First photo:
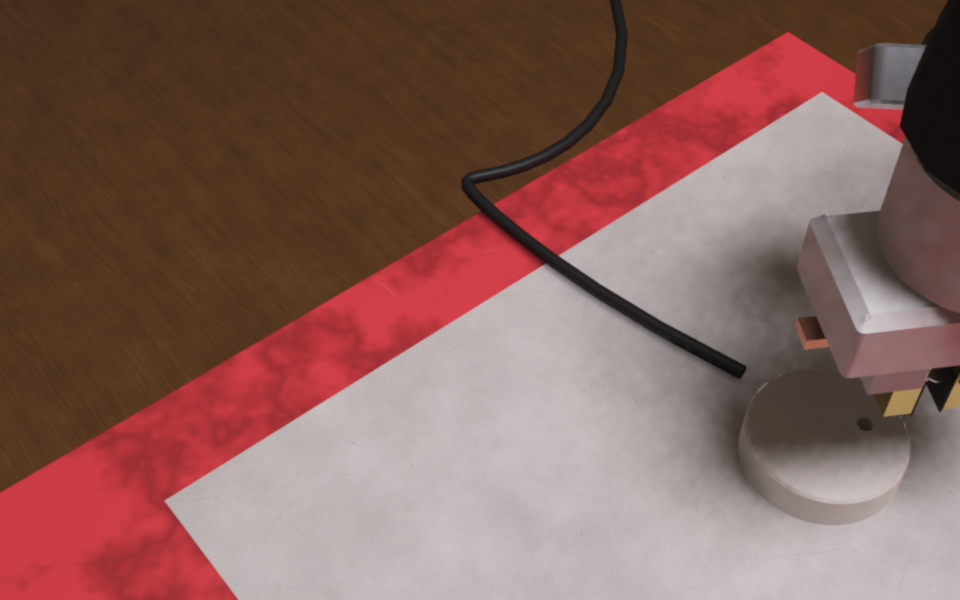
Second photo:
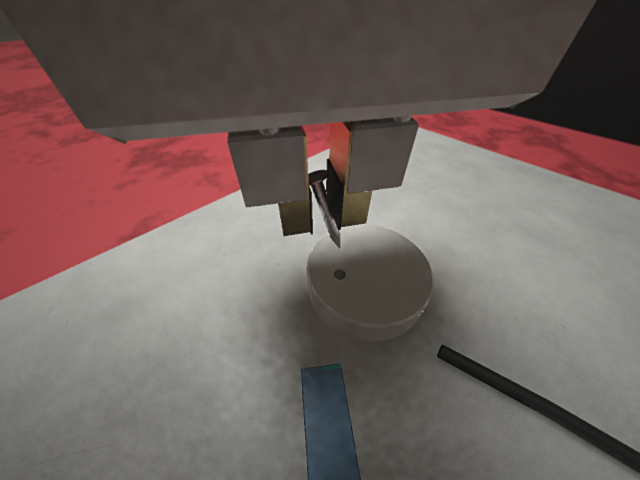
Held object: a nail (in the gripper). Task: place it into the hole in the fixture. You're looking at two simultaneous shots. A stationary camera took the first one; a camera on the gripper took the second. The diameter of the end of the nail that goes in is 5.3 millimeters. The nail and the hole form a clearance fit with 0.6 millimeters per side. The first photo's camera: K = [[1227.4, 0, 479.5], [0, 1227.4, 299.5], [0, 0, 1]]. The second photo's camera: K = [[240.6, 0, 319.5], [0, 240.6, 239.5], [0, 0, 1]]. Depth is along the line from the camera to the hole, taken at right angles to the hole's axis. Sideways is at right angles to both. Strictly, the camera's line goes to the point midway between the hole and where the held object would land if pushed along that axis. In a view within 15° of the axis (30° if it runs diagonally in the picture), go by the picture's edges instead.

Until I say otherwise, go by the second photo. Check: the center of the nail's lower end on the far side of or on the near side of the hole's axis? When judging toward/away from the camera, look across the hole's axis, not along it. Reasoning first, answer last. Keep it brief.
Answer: The second photo: tip at (339,247), hole at (339,273)
The first photo: tip at (878,406), hole at (865,423)
Let g be the gap along the axis, d the offset away from the second photo's camera, and s the offset to the right in the second photo
s ≈ -1.4 mm
In the second photo it looks 12.4 mm out along the axis: 0.58 g + 0.81 d + 0.01 s = 12.4
In the first photo it looks 8.5 mm out along the axis: 0.62 g - 0.75 d - 0.22 s = 8.5
Solving: g = 17.0 mm, d = 3.1 mm
Answer: Far side
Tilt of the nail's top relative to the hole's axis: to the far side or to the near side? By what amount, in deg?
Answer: Far side, 8°
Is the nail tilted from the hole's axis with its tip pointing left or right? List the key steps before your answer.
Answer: Tip at (339,247)
30 mm back along its center line: (320,194)
If it were straight, that would be at (344,198)
The difference has a component of 24.0 px left
At about 2.43 px/mm, that's 24.0 / 2.43 = 9.9 mm
Its top leans asin(9.9 / 30) = 19° that way, so its tip points right
Answer: Right
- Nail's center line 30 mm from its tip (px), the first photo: (921,376)
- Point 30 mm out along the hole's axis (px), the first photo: (882,381)
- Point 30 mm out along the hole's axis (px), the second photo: (343,234)
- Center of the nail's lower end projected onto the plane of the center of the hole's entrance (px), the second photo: (337,268)
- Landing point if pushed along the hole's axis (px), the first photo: (868,430)
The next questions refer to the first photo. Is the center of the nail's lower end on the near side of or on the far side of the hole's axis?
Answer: Near side
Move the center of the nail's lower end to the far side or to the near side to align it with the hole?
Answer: Far side
